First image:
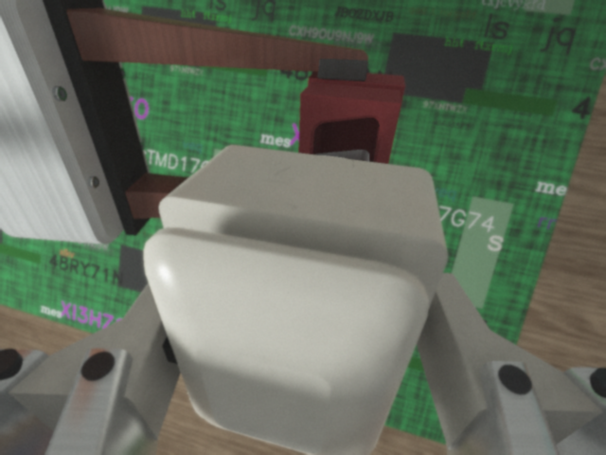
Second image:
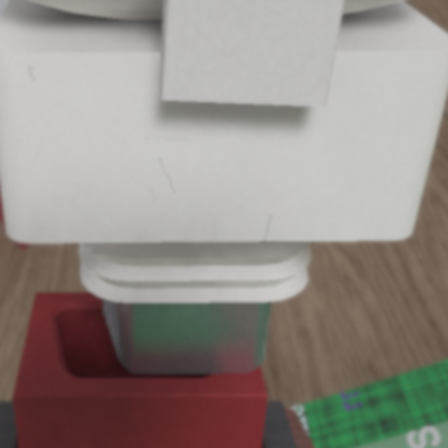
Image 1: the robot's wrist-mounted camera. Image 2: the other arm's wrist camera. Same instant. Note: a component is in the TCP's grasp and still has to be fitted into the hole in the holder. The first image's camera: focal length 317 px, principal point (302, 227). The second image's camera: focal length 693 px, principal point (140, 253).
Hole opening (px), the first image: (341, 165)
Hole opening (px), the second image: (140, 337)
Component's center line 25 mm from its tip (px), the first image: (323, 226)
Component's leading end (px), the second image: (188, 338)
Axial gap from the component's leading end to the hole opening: 0 mm
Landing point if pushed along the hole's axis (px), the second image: (188, 340)
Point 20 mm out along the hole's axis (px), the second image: (140, 250)
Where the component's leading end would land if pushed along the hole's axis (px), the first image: (336, 188)
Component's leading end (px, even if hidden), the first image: (336, 188)

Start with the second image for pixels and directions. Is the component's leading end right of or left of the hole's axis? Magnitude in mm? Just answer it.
9 mm right

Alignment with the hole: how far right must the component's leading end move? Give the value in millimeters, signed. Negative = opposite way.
-9

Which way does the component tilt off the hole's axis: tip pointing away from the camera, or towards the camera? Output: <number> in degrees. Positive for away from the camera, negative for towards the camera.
+1

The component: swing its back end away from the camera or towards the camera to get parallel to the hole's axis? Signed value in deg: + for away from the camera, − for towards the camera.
+1
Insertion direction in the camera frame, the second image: [0.00, 0.85, 0.53]
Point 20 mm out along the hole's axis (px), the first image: (333, 192)

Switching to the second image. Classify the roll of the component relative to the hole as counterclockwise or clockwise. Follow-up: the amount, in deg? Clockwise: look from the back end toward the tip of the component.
1° counterclockwise
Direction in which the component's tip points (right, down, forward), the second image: [0.00, 0.84, 0.55]
